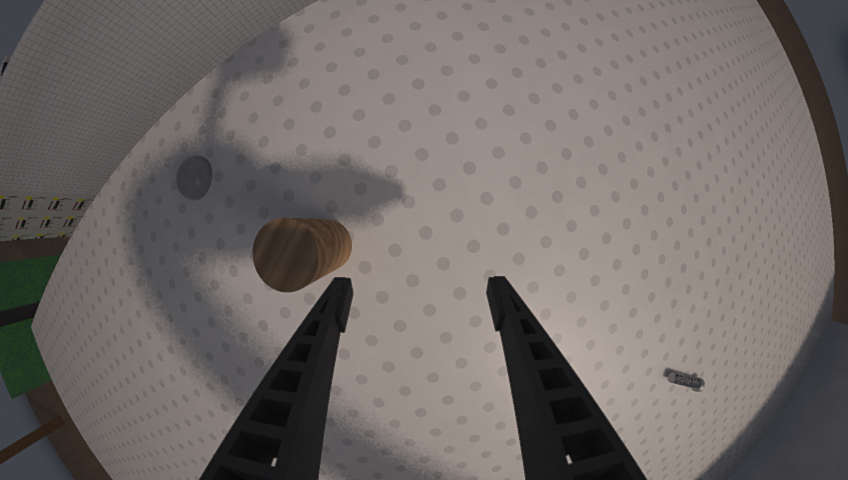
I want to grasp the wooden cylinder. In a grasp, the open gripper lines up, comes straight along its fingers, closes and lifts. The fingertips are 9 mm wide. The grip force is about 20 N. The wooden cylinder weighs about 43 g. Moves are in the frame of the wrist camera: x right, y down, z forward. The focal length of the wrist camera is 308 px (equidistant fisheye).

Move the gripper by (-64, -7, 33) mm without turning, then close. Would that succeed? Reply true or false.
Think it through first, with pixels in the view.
Open fingertips: (259, 261) and (352, 262)
Their height above the table: 49 mm
Way in: clear.
The fingers overlap it by 26 mm from their tips.
Width at the pads: 34 mm
Once gripped, the pads press on it about 10° from head-on.
Weight: about 43 g
Center of mass: (309, 249)
The pads can hold that.
Answer: true

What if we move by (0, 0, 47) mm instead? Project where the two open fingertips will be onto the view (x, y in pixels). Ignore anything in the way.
(371, 273) and (470, 272)

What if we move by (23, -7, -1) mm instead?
(406, 269) and (538, 266)

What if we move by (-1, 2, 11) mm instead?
(356, 287) and (479, 286)

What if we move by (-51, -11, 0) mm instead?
(247, 257) and (363, 258)

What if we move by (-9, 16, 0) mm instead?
(334, 322) and (465, 322)

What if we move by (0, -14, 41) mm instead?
(369, 249) and (472, 249)

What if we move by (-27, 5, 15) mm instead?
(306, 290) and (423, 291)

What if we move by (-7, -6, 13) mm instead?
(343, 269) and (466, 268)
